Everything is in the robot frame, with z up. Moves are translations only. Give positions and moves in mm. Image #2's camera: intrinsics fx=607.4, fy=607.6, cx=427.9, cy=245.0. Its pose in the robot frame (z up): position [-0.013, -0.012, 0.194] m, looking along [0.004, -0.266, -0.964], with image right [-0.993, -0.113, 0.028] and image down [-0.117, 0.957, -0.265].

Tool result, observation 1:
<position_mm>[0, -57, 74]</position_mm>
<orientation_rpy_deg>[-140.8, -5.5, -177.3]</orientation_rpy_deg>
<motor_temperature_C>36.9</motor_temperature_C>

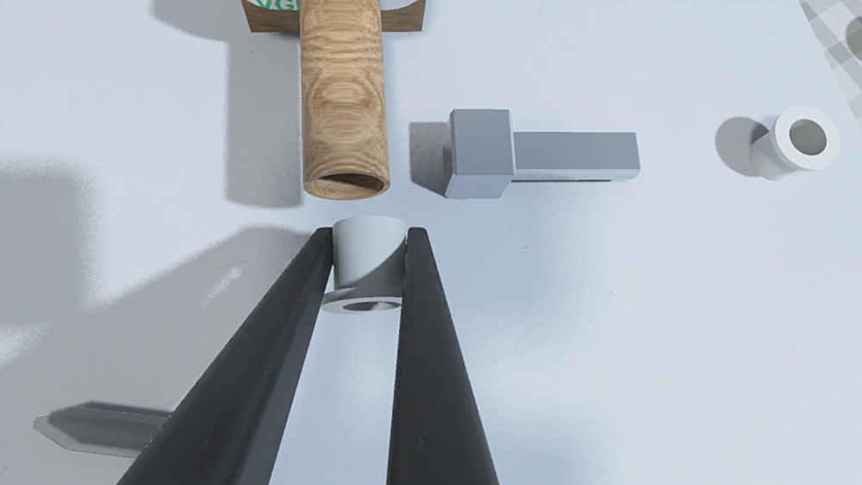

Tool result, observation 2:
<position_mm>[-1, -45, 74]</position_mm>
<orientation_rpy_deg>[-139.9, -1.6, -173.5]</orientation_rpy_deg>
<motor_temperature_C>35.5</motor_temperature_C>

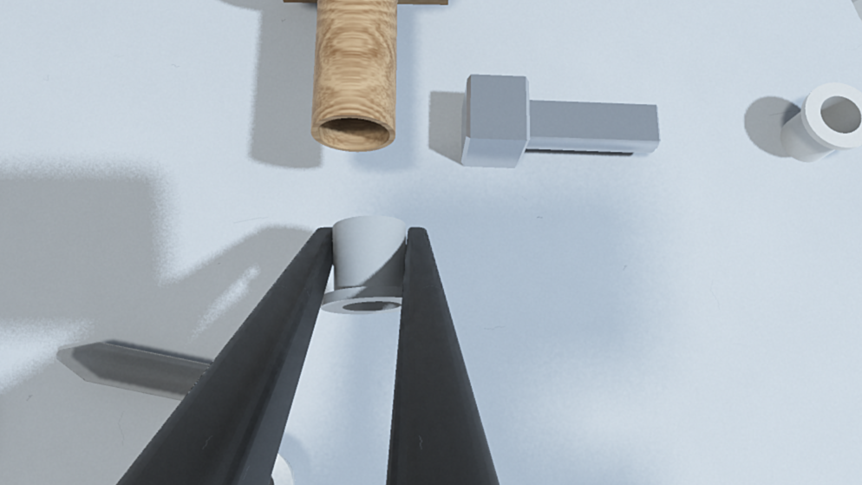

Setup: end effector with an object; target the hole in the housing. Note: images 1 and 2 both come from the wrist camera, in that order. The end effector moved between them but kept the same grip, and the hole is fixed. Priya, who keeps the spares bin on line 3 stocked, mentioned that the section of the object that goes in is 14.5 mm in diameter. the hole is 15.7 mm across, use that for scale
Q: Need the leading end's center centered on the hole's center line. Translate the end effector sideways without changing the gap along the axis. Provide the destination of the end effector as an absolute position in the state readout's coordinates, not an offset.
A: [3, -45, 70]
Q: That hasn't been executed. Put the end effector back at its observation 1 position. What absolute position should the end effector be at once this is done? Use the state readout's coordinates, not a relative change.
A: [0, -57, 74]
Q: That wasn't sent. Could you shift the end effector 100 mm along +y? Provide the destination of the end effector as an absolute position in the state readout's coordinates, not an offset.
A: [-1, 55, 74]
